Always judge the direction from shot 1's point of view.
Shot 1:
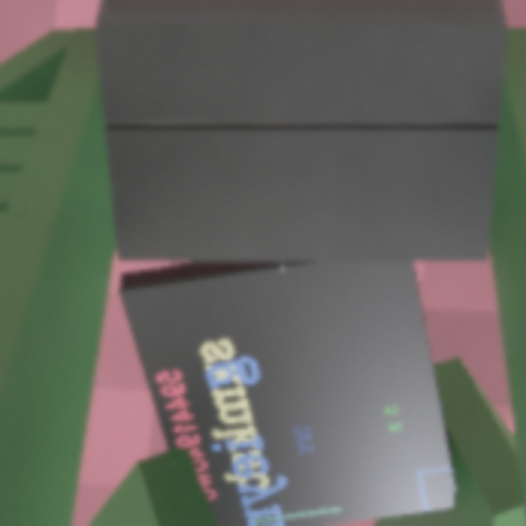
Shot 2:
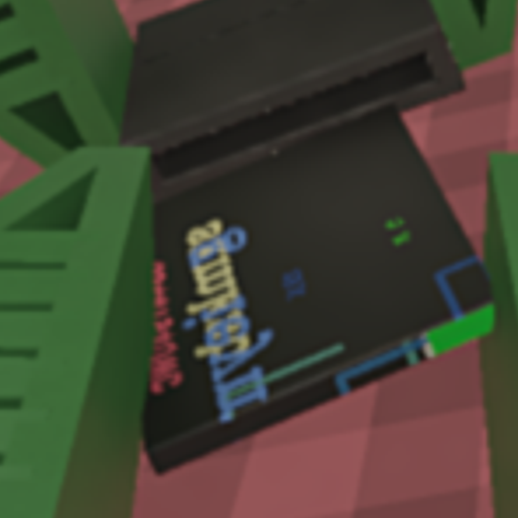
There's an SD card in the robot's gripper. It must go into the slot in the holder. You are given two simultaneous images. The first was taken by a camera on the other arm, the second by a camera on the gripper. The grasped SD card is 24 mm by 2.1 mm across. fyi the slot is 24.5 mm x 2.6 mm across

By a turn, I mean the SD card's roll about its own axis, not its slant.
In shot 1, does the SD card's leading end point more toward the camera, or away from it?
Toward
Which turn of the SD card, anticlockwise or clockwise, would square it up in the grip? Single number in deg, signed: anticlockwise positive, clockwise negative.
21
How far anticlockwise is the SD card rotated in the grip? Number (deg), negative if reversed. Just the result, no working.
-21
